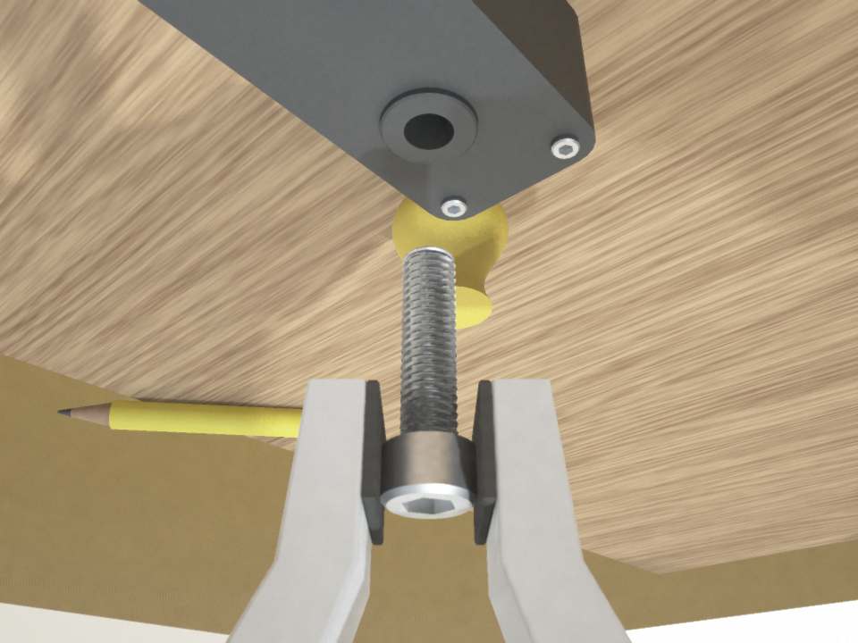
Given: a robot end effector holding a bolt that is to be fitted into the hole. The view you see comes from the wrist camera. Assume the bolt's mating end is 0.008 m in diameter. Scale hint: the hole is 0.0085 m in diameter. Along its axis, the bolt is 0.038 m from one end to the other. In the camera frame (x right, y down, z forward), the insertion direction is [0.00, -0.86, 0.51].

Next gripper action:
It's lined up and straight, so slide it straight in.
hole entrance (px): x=428, y=132
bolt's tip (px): x=429, y=260
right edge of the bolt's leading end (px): x=454, y=260
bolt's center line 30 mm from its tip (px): x=429, y=448
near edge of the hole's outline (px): x=428, y=113
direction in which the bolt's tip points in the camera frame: [0.00, -0.86, 0.51]
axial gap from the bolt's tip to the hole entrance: 26.2 mm
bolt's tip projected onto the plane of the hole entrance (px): x=429, y=132
